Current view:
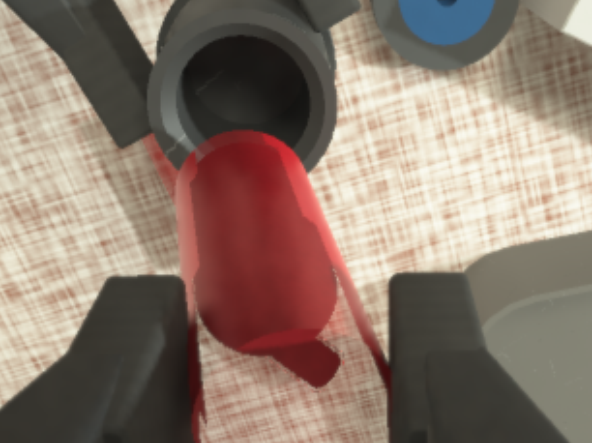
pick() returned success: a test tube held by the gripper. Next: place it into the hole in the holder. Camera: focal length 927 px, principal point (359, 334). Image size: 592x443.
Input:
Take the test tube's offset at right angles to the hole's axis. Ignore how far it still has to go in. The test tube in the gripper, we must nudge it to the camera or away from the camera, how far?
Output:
To the camera, 10.0 mm.
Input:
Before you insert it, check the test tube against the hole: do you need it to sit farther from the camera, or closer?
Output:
Closer
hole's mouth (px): (243, 107)
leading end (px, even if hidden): (242, 192)
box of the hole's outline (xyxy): [174, 38, 310, 172]
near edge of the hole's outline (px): (248, 38)
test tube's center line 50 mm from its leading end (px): (290, 388)
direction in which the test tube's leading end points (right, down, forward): [-0.20, -0.49, 0.85]
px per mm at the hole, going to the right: 7.2
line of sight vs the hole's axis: 15.2°
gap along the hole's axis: 6.9 mm
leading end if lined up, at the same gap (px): (242, 121)
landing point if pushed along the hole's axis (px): (243, 176)
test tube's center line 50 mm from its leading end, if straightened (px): (230, 383)
